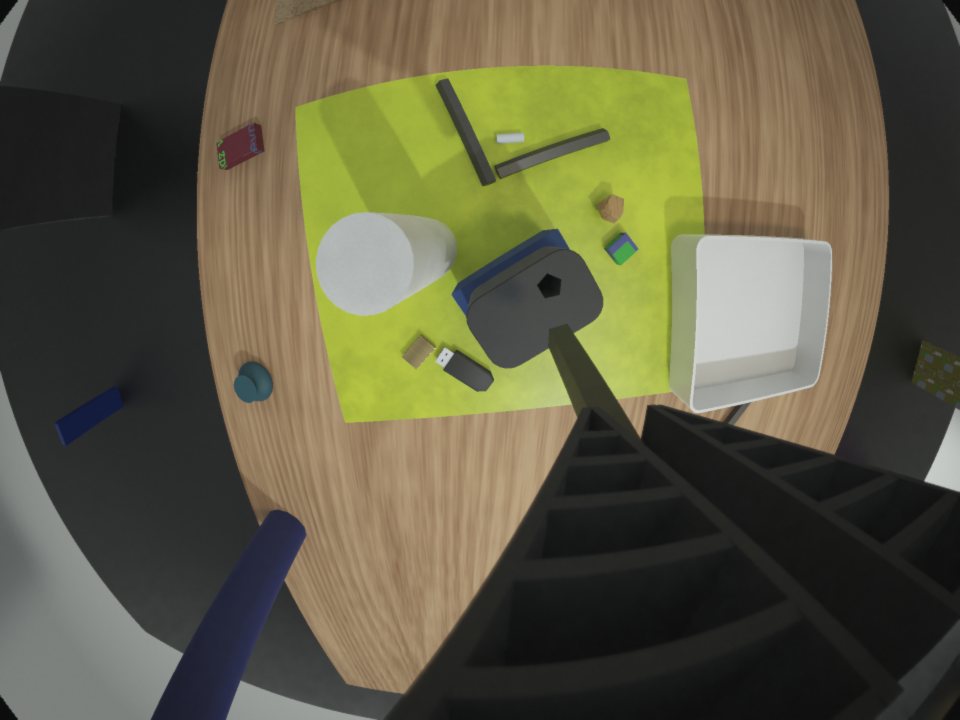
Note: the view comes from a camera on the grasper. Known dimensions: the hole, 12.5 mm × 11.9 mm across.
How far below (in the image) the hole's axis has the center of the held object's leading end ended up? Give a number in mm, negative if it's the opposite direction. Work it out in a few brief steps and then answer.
Tip at (561, 337), hole at (550, 286)
Gap along the axis ≈ 44.5 mm
Pushed straight in, it lands at (542, 313)
Its miss has a component of 27.2 px toward the bottom of the picture
Scale that way ≈ 2.01 px/mm
Offset = 27.2 / 2.01 = 13.5 mm
Answer: 13.5
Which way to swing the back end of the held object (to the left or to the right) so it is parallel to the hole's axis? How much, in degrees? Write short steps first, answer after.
Tip at (561, 337)
30 mm back along its center line: (578, 370)
If it were straight, that would be at (581, 364)
The difference has a component of 1.5 px to the left
At about 3.17 px/mm, that's 1.5 / 3.17 = 0.5 mm
Its back end leans asin(0.5 / 30) = 1° that way, so its tip points to the right
Answer: 1 degree right
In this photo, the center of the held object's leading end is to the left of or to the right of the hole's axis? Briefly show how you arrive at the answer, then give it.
Tip at (561, 337), hole at (550, 286)
Gap along the axis ≈ 44.5 mm
Pushed straight in, it lands at (542, 313)
Its miss has a component of 6.2 px to the left
Scale that way ≈ 2.0 px/mm
Offset = 6.2 / 2.0 = 3.1 mm
Answer: Left
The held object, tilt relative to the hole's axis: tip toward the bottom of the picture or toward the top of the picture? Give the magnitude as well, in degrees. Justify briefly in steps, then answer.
Tip at (561, 337)
30 mm back along its center line: (578, 370)
If it were straight, that would be at (581, 364)
The difference has a component of 5.6 px toward the bottom of the picture
At about 3.13 px/mm, that's 5.6 / 3.13 = 1.8 mm
Its back end leans asin(1.8 / 30) = 3° that way, so its tip points toward the top of the picture
Answer: 3 degrees up
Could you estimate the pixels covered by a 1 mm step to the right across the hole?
2.0
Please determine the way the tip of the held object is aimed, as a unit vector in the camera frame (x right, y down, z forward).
[0.02, -0.38, 0.92]
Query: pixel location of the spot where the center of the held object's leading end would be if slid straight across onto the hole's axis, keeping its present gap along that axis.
(571, 302)
